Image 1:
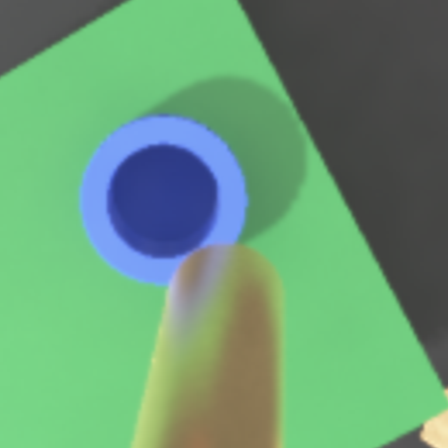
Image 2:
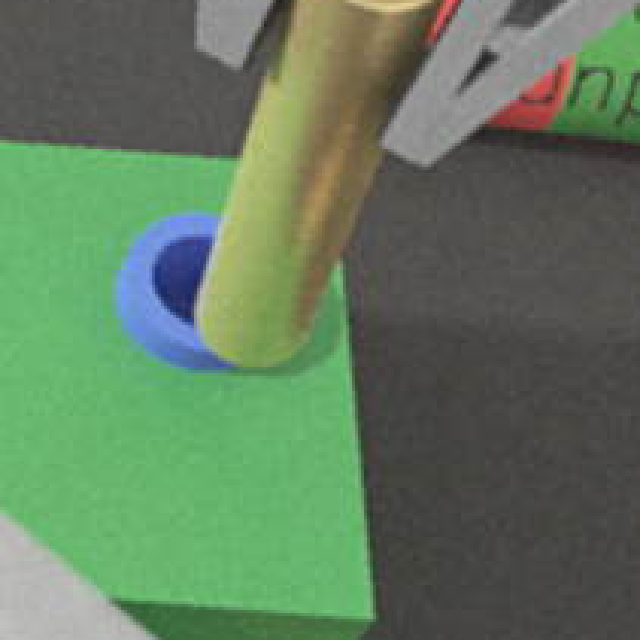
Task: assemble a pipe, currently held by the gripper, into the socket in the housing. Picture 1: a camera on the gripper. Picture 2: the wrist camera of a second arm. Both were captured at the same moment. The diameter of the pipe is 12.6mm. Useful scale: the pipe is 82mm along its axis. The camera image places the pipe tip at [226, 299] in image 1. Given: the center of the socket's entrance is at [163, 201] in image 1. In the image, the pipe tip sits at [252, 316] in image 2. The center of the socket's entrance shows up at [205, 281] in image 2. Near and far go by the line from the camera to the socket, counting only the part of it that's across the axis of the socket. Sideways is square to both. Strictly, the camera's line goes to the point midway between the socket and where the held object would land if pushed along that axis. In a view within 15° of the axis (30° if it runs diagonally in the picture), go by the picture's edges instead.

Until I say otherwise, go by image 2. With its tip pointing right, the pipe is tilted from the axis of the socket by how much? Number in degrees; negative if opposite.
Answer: 4
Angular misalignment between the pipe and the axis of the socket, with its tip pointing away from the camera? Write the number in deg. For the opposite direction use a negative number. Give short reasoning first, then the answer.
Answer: If it were straight, the pipe would be seen about 33° from end-on
It's seen about 24° from end-on
Its rear end leans 33 - 24 = 9° closer to the camera, so its tip points farther from the camera
=> 9
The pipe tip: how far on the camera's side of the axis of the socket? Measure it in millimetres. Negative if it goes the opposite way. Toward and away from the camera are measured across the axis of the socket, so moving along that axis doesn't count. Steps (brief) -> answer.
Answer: Tip at [252, 316], socket at [205, 281]
Gap along the axis ≈ 12.2 mm
Pushed straight in, it lands at [224, 366]
Its miss has a component of 67.2 px closer to the camera
Scale that way ≈ 7.18 px/mm
Offset = 67.2 / 7.18 = 9.4 mm
=> 9.4
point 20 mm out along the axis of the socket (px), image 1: [160, 222]
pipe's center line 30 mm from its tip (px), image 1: [213, 408]
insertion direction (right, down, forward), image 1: [0.00, -0.29, 0.96]
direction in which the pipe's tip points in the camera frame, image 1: [0.06, -0.44, 0.90]
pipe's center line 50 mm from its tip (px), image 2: [325, 114]
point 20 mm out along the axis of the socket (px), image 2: [251, 194]
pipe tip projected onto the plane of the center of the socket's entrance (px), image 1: [223, 281]
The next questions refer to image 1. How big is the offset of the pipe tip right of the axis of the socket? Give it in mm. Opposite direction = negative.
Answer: 6.9
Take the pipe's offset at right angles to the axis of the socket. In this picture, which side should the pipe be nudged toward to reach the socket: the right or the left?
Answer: It should be nudged toward the left.
